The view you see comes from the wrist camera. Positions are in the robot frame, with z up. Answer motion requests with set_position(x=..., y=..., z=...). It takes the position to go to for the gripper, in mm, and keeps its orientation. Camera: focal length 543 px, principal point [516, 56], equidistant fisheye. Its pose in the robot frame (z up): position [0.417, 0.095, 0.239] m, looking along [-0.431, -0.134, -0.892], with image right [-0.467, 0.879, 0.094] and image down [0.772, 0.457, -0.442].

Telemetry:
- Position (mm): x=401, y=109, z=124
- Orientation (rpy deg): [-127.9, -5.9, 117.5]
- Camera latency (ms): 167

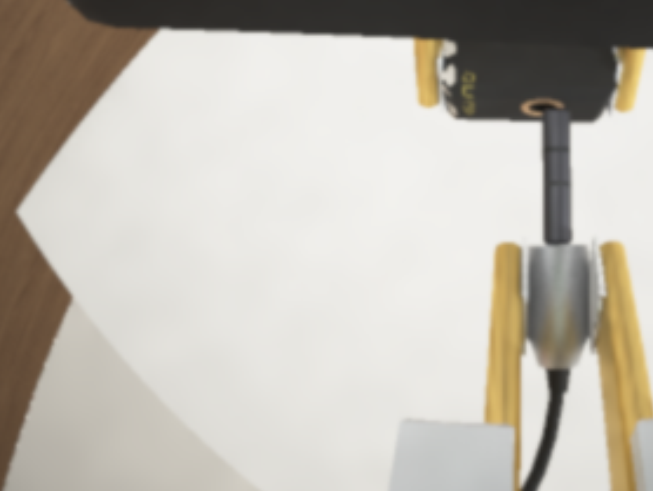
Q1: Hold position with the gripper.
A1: set_position(x=401, y=109, z=124)
